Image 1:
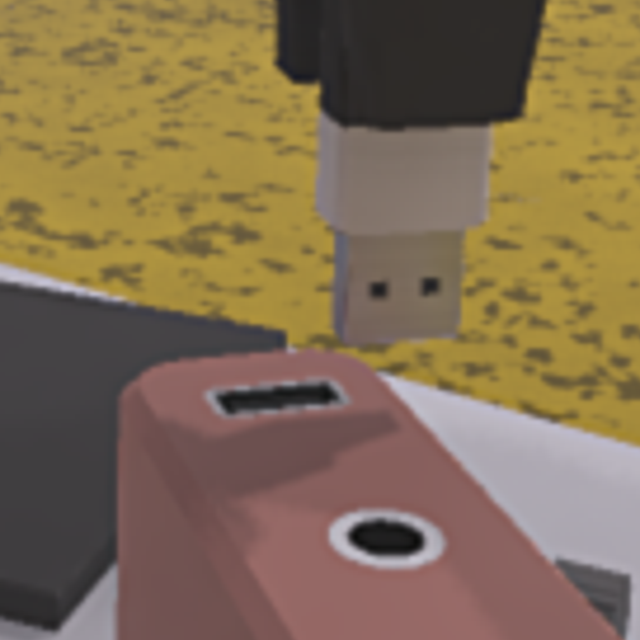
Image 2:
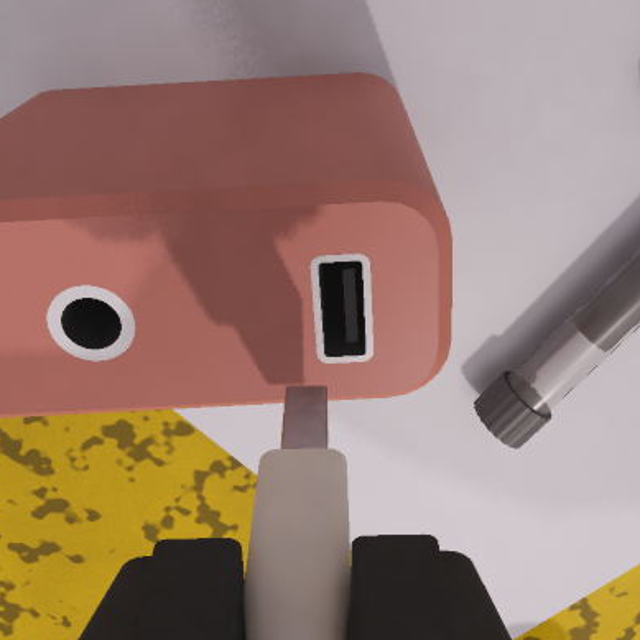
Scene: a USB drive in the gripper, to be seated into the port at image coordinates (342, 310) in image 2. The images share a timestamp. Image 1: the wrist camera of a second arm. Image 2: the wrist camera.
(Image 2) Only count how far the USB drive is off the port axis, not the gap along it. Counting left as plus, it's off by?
3.9 mm
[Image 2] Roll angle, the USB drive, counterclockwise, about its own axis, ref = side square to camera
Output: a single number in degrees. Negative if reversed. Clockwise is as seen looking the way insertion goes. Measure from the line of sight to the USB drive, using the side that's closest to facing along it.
3
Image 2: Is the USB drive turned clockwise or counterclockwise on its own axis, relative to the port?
clockwise
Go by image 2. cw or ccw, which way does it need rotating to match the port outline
ccw
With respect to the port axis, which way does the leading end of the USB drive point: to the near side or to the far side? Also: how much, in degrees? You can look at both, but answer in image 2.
0 deg
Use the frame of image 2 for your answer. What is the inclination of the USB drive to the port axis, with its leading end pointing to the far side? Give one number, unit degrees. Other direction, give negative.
0
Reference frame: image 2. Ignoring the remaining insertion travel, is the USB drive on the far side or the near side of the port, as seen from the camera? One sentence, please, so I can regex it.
It is on the far side.
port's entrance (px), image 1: [277, 397]
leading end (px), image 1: [394, 333]
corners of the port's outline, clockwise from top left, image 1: [211, 393], [327, 381], [344, 402], [226, 414]
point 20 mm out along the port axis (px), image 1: [284, 210]
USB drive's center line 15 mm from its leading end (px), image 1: [401, 190]
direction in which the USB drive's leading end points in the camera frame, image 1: [-0.01, 0.97, 0.22]
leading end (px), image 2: [307, 429]
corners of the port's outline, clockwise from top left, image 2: [317, 262], [362, 260], [366, 355], [324, 357]
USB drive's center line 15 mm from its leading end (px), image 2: [304, 534]
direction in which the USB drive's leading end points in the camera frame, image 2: [-0.02, -0.42, 0.91]
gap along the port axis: 7.9 mm
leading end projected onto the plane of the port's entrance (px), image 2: [309, 387]
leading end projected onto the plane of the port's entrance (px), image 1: [391, 407]
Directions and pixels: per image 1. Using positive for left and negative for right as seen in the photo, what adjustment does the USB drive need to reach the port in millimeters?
+11.3 mm
